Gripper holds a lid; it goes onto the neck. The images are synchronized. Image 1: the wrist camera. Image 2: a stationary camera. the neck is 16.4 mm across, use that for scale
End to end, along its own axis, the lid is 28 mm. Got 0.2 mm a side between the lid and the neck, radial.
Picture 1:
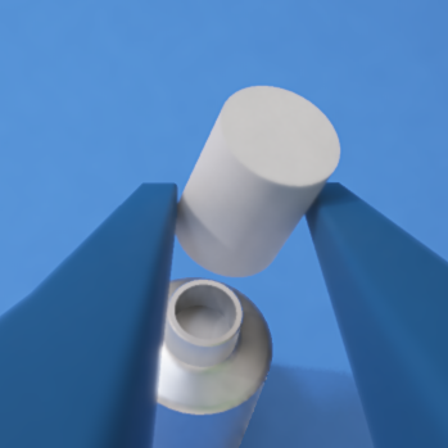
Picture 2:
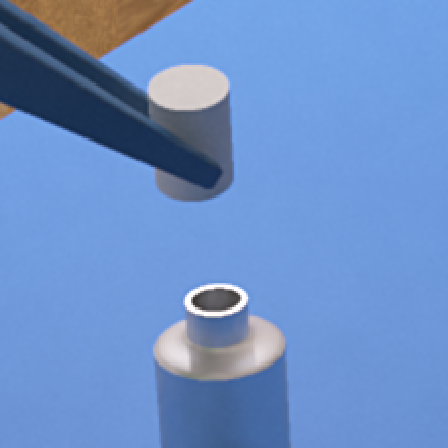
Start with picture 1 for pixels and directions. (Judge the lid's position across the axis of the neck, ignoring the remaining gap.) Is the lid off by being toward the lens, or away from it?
Toward the lens, 3 mm.
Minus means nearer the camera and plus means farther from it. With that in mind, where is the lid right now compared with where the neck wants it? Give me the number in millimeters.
-3 mm
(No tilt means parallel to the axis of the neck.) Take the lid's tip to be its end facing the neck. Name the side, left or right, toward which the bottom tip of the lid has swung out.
left
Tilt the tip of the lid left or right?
Right
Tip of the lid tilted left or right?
Left
